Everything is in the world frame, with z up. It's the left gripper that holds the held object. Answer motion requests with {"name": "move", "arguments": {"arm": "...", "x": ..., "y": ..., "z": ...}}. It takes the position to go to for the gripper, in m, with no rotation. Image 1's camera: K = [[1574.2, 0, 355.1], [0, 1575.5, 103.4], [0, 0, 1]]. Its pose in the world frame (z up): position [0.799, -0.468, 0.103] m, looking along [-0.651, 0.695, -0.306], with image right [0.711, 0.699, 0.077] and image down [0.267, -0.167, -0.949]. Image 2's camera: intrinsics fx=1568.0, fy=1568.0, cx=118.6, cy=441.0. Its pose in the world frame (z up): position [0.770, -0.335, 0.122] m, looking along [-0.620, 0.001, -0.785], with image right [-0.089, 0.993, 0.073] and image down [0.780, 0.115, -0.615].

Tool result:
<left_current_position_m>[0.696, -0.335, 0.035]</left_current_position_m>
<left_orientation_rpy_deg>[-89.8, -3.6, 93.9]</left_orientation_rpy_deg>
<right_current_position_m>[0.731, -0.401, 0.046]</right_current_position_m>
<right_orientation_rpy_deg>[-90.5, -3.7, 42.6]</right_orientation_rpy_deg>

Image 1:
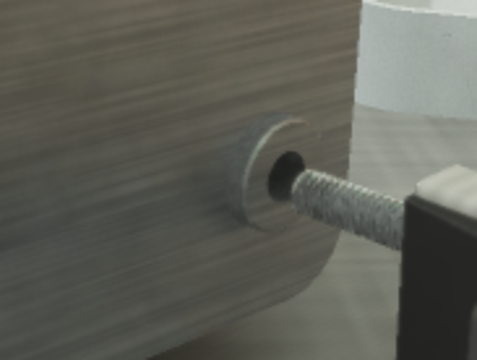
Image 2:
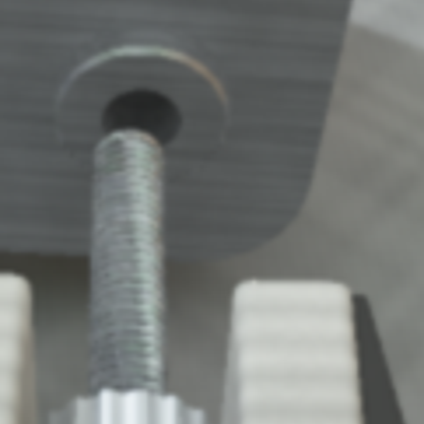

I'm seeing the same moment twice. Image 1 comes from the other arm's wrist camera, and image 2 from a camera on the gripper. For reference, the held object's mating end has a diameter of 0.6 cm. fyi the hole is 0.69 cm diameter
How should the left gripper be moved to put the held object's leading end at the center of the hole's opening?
{"name": "move", "arguments": {"arm": "left", "x": 0.692, "y": -0.334, "z": 0.035}}
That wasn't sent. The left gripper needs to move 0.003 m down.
{"name": "move", "arguments": {"arm": "left", "x": 0.696, "y": -0.335, "z": 0.032}}
